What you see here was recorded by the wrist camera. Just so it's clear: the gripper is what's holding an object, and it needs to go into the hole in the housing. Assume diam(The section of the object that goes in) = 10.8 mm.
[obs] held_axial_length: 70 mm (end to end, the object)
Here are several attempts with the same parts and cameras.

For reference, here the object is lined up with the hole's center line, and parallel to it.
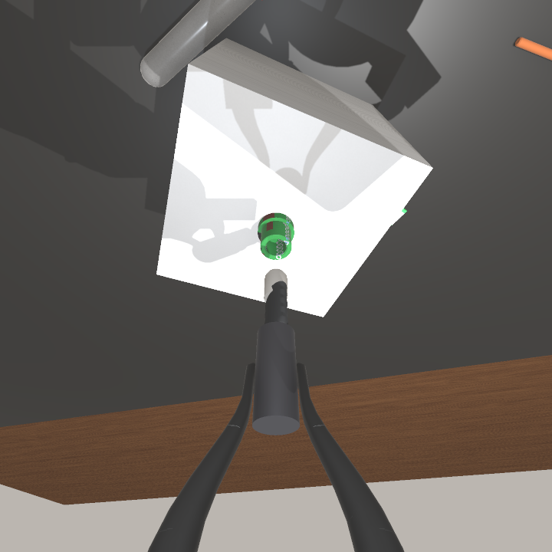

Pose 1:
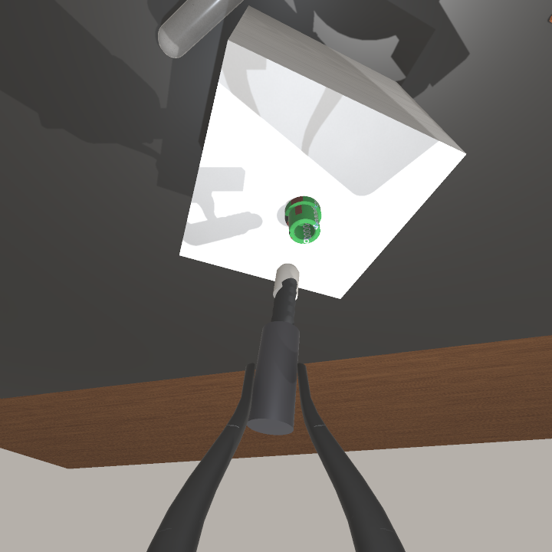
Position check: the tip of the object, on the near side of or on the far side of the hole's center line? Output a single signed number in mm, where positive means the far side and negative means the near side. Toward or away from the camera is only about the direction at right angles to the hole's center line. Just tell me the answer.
-1

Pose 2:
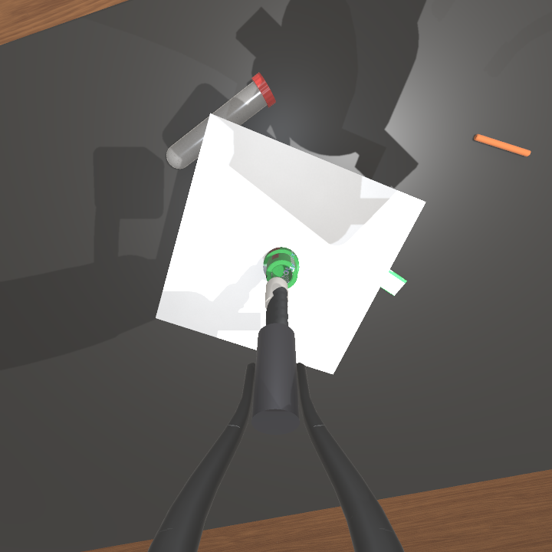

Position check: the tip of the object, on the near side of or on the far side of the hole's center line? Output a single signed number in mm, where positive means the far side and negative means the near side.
0

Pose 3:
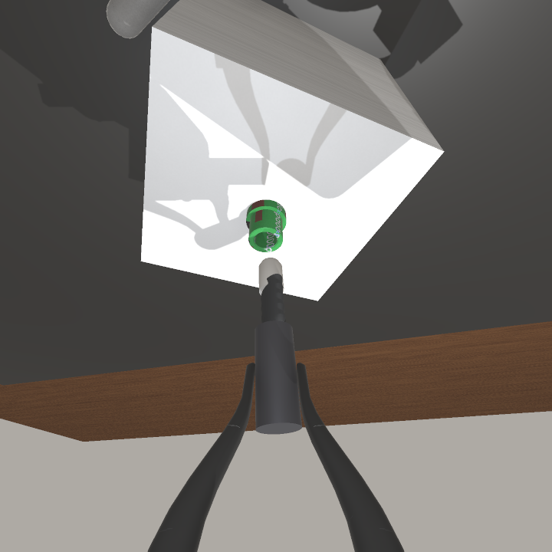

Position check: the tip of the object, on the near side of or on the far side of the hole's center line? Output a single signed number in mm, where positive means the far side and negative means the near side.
1

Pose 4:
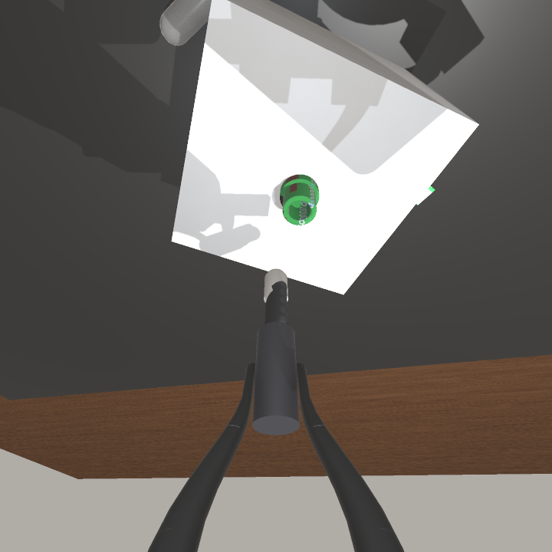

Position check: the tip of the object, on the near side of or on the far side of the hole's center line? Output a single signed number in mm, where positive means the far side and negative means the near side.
20

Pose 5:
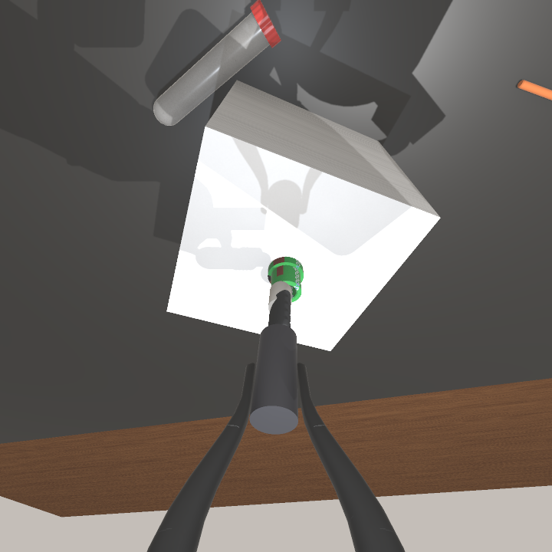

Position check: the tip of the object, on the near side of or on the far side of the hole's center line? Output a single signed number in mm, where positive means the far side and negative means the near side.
-12

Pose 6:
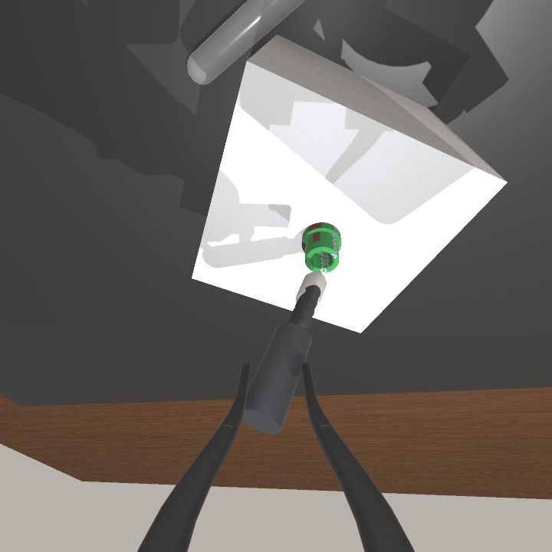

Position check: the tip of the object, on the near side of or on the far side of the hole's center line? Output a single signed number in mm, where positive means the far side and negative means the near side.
1
